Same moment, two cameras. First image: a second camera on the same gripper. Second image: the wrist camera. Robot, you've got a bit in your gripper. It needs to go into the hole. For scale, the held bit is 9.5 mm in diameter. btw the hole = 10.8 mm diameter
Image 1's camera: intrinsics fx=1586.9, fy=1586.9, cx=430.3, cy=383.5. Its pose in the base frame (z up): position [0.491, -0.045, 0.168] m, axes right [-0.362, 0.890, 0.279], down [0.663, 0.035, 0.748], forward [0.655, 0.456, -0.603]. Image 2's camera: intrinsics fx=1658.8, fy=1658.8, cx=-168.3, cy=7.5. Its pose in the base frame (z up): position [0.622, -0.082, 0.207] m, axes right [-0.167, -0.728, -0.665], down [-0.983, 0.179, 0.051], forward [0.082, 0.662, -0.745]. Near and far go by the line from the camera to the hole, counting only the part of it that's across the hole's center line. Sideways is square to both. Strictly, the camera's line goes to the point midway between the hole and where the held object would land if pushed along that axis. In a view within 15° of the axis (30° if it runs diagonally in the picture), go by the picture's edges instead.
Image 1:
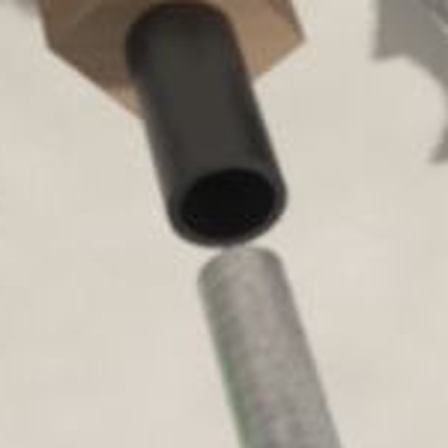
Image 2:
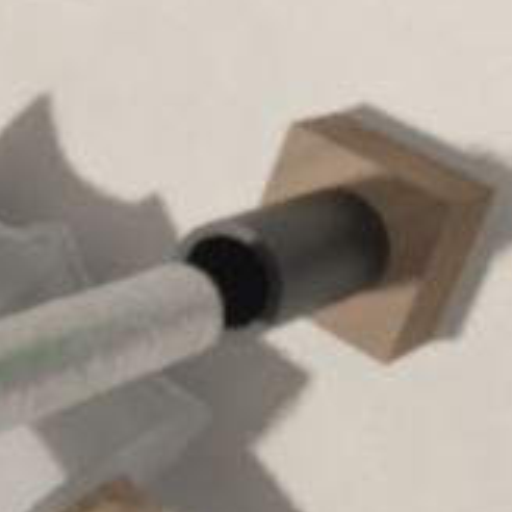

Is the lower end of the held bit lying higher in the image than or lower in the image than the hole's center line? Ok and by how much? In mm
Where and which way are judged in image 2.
lower, 1.1 mm
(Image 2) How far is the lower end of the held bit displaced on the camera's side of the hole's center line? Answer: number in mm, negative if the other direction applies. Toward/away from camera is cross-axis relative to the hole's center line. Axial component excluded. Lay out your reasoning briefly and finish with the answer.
Image 2: leading end at (186, 307), hole at (225, 281)
Image 1: leading end at (239, 271), hole at (227, 204)
Let g be the gap along the axis, d the offset away from image 2's camera, and s the offset downward in image 2
s ≈ 1.1 mm
In image 2 it looks 4.8 mm out along the axis: 0.51 g + 0.86 d = 4.8
In image 1 it looks 7.0 mm out along the axis: 0.7 g + 0.18 d - 0.69 s = 7.0
Solving: g = 11.4 mm, d = -1.2 mm
=> +1.2
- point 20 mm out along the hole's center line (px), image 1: (267, 337)
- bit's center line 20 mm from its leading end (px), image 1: (281, 417)
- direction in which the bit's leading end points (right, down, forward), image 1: [-0.28, -0.75, 0.60]
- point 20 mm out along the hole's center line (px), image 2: (129, 315)
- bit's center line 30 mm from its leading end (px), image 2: (20, 368)
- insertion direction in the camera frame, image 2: [0.67, -0.05, 0.74]
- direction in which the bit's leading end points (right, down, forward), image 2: [0.67, -0.05, 0.74]
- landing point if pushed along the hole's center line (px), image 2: (238, 288)
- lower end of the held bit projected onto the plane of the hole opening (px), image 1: (217, 197)
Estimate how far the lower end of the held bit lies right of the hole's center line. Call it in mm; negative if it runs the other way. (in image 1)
-0.9
